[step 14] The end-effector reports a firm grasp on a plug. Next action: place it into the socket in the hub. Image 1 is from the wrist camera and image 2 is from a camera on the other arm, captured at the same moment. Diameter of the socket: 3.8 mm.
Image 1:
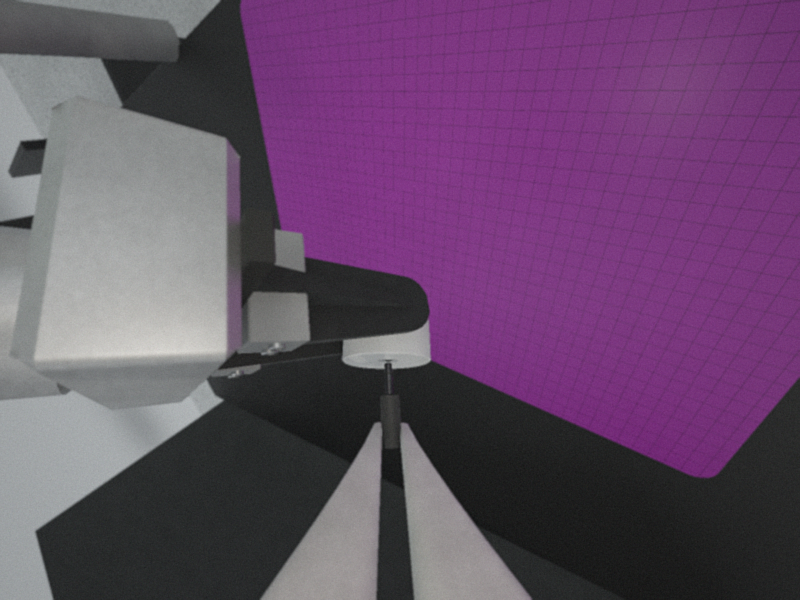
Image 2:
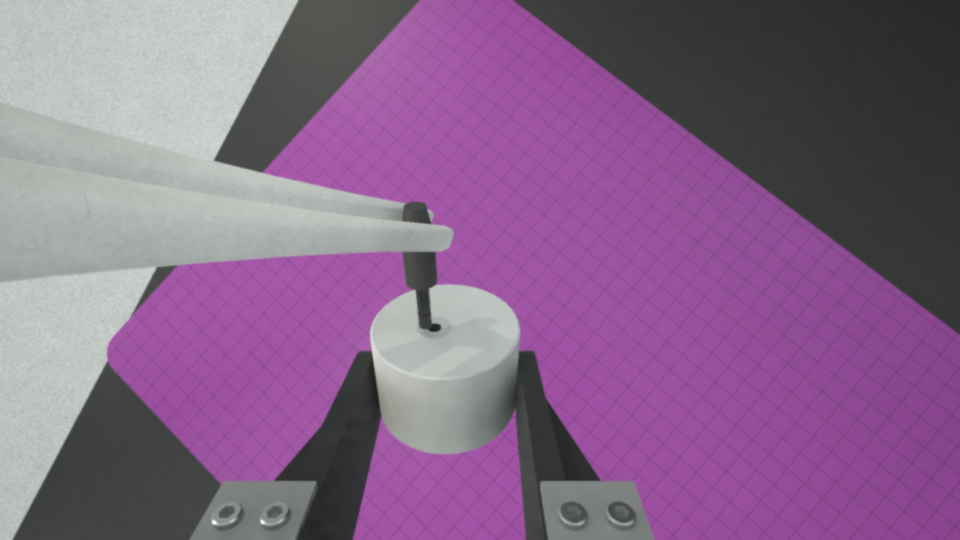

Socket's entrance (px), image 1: (388, 360)
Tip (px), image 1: (388, 362)
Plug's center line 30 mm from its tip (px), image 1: (391, 436)
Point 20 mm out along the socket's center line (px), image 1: (388, 407)
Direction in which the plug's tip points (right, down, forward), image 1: [-0.06, -0.94, 0.35]
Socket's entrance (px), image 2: (434, 327)
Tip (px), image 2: (425, 326)
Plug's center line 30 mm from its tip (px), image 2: (416, 223)
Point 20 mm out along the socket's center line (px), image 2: (431, 264)
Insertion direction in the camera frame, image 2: [-0.01, 0.84, 0.54]
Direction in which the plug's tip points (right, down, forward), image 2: [0.02, 0.86, 0.50]
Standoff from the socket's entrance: 1.5 mm
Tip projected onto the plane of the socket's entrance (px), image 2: (425, 331)
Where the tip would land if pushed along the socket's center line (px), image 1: (388, 359)
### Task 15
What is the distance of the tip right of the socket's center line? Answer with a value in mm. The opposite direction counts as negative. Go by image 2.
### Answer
-2.3
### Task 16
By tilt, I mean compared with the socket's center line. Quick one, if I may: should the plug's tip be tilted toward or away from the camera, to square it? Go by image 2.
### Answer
Away
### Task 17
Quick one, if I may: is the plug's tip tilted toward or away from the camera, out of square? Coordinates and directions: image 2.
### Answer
Toward
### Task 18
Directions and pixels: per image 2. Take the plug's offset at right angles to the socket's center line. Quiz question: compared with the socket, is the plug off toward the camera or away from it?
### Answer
Toward it
